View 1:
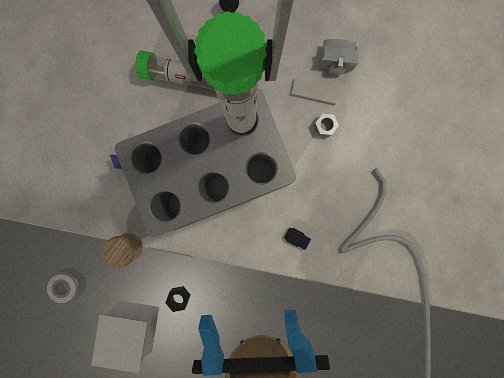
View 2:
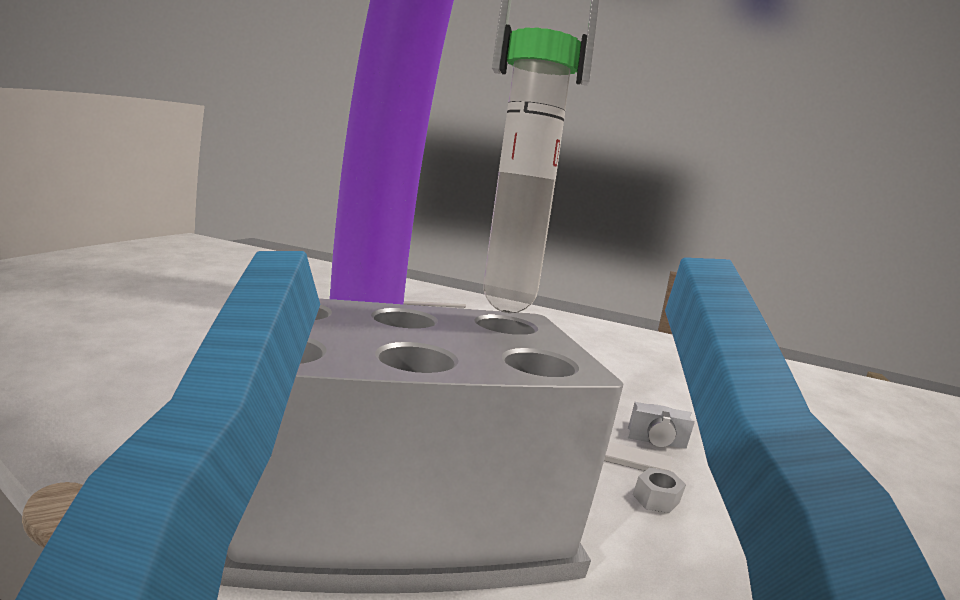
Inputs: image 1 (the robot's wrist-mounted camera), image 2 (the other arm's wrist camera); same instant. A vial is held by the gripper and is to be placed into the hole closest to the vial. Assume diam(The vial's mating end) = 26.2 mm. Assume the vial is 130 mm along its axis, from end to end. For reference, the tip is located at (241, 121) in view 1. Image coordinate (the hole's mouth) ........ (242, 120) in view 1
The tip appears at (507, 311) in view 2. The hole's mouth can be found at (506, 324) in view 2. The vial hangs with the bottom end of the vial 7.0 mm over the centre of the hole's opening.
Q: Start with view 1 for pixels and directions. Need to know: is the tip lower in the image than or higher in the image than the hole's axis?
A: lower

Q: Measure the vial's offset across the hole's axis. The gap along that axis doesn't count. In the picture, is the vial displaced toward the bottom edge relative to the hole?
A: Yes

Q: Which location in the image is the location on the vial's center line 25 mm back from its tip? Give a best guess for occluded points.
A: (240, 113)

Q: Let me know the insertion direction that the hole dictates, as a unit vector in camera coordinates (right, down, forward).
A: [0.00, 0.00, 1.00]

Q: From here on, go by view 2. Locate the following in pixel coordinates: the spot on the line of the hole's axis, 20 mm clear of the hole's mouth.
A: (512, 284)

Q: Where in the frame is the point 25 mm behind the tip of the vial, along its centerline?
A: (514, 260)

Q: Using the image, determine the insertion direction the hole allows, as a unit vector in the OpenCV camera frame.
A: [-0.13, 0.96, 0.23]

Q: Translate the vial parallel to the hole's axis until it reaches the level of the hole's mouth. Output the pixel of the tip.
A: (504, 325)

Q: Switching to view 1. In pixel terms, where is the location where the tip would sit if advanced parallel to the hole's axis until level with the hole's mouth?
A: (241, 123)

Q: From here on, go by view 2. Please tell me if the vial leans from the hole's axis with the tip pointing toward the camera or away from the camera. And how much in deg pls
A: 0°

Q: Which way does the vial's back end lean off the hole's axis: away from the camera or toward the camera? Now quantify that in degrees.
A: 0°
